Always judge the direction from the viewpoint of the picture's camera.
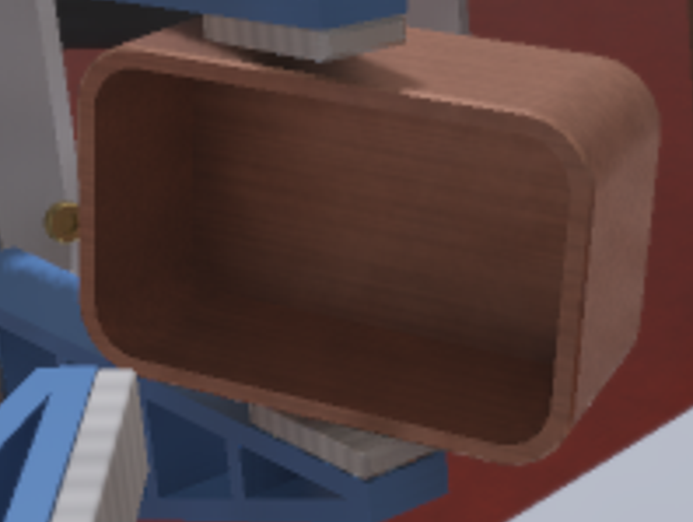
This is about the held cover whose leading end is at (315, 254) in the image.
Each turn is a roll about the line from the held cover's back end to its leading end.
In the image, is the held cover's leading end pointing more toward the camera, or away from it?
toward
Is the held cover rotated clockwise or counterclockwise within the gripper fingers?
clockwise
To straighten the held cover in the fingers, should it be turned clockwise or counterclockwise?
counterclockwise
